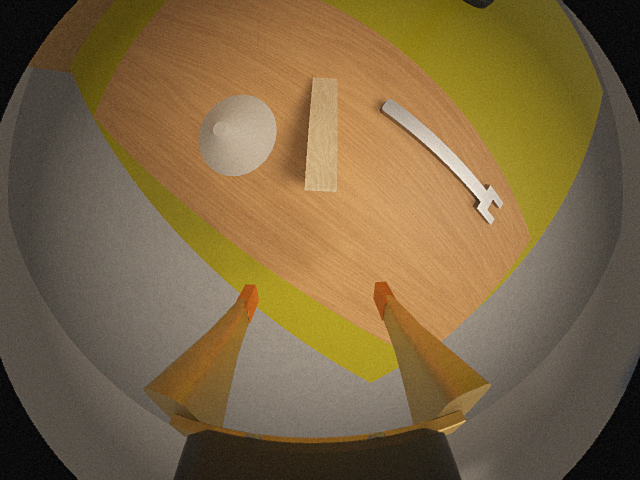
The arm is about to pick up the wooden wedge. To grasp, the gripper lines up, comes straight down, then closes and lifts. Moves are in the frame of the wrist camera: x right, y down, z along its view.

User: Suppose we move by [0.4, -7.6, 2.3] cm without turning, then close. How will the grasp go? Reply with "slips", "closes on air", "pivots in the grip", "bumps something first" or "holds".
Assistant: holds

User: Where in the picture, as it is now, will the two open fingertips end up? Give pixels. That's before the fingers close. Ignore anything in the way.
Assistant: [270, 192] and [371, 191]

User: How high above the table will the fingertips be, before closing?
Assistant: 2.7 cm

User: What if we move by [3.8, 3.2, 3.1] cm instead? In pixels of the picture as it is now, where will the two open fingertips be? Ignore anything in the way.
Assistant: [312, 320] and [403, 314]

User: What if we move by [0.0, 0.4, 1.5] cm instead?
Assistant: [263, 293] and [368, 291]
